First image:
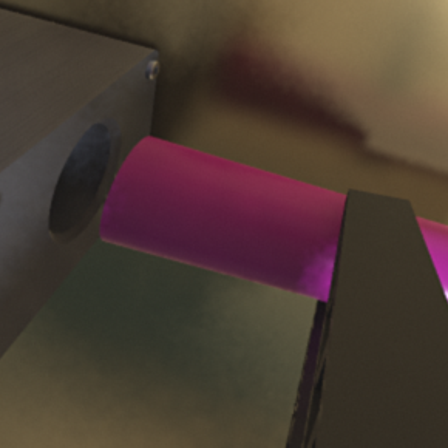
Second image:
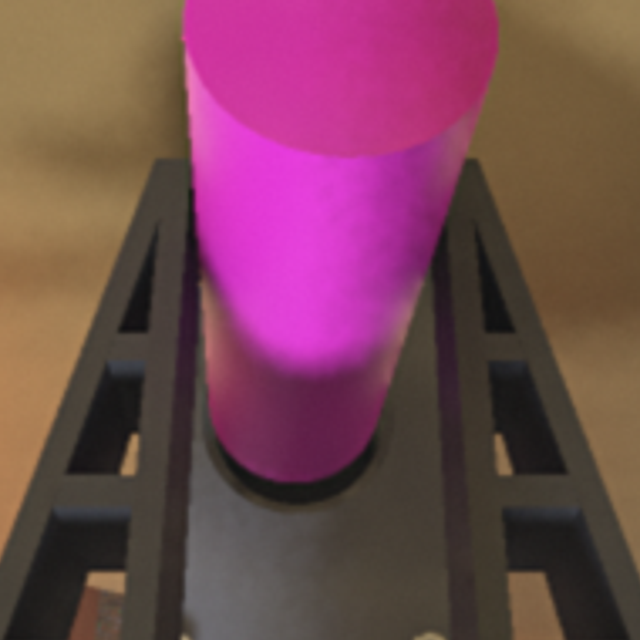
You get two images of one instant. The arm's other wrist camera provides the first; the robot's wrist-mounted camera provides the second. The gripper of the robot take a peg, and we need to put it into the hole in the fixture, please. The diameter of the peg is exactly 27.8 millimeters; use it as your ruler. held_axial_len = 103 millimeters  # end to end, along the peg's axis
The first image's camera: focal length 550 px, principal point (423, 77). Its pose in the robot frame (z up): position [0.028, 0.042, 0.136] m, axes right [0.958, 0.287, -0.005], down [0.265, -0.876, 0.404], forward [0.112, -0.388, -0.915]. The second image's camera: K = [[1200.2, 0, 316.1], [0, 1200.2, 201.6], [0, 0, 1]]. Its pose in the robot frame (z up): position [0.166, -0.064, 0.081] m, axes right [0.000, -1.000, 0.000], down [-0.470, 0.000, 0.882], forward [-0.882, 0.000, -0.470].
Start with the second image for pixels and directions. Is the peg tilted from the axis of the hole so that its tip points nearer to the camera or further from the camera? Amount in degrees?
0°
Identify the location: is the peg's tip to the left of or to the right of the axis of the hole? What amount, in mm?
left, 0.5 mm
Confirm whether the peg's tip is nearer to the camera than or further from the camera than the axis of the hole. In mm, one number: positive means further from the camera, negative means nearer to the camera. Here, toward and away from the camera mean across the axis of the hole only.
0.1
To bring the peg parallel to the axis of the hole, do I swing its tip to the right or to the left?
right
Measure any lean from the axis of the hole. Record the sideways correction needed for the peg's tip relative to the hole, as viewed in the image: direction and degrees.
Right, 3°
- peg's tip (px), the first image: (129, 187)
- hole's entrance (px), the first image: (88, 179)
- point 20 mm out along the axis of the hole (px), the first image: (167, 198)
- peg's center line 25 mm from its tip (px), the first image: (224, 214)
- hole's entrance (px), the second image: (298, 417)
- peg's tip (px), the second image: (294, 397)
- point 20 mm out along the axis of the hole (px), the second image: (296, 377)
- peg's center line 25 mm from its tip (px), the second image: (301, 342)
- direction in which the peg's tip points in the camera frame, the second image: [-0.06, 0.47, 0.88]
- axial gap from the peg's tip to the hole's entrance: 10.3 mm
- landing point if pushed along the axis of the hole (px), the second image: (295, 417)
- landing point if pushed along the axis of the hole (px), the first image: (88, 177)
